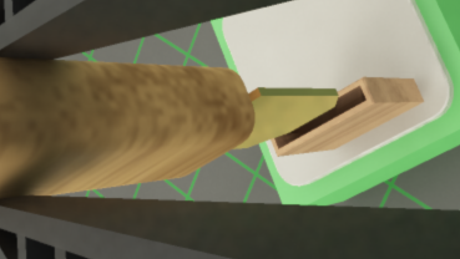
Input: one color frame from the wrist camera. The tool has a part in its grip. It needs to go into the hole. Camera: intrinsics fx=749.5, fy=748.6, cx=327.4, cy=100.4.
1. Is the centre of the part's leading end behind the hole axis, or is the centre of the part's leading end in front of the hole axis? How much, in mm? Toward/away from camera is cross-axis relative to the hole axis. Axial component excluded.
In front, 8.4 mm

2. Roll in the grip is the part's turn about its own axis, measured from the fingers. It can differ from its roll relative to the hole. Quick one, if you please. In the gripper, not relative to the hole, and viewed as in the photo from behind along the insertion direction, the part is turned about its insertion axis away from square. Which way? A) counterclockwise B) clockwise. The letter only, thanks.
A

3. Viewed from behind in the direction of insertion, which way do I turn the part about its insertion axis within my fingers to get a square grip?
Clockwise

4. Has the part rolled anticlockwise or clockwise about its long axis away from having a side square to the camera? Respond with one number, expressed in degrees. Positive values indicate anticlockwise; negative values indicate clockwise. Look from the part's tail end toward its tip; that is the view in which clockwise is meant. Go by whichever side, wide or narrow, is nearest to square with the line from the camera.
+23
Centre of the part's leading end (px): (310, 118)
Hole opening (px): (317, 118)
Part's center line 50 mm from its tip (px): (142, 126)
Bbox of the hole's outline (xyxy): [272, 85, 366, 149]
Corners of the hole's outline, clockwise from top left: (272, 134), (360, 85), (366, 100), (278, 149)
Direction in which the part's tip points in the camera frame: [0.52, -0.01, 0.85]
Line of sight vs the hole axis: 32 deg
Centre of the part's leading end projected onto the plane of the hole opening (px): (348, 116)
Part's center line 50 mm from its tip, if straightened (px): (142, 127)
